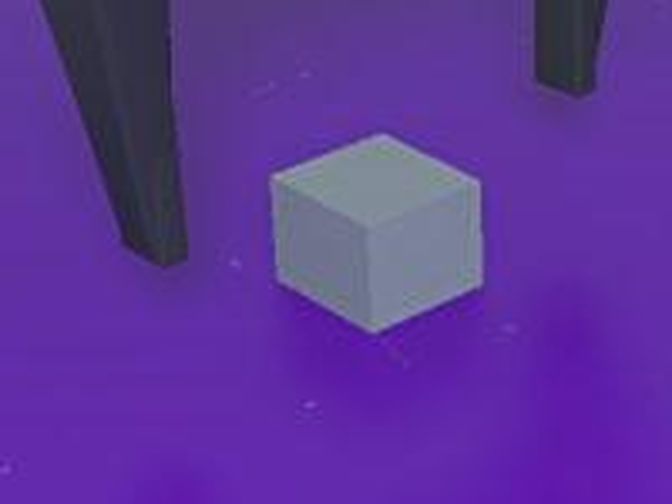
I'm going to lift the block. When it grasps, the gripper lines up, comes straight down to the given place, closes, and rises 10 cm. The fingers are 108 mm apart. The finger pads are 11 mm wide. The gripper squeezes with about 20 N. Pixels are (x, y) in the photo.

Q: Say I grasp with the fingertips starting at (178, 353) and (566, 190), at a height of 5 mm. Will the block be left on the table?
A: No.
